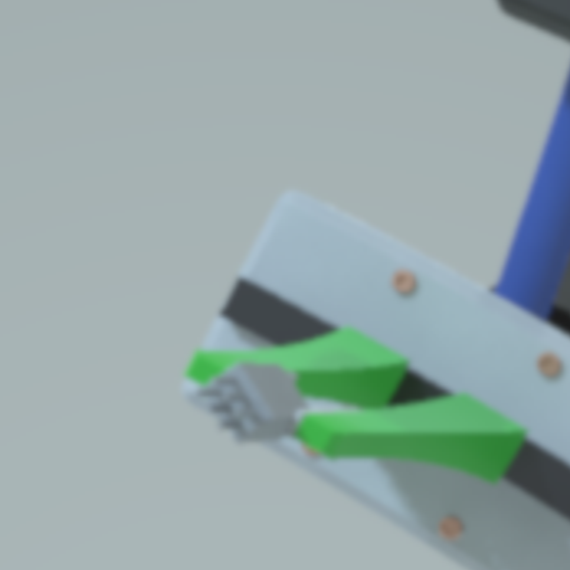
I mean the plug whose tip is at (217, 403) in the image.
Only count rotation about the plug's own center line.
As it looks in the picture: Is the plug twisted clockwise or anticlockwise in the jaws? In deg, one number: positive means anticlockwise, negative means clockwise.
-28
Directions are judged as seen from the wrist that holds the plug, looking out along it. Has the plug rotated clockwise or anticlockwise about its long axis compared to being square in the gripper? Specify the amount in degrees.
28° anticlockwise
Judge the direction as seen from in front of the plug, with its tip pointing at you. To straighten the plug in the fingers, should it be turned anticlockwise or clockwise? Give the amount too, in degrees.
28° anticlockwise
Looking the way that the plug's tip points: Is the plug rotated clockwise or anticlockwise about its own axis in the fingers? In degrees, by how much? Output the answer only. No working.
28° anticlockwise
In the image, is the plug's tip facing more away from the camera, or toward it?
toward
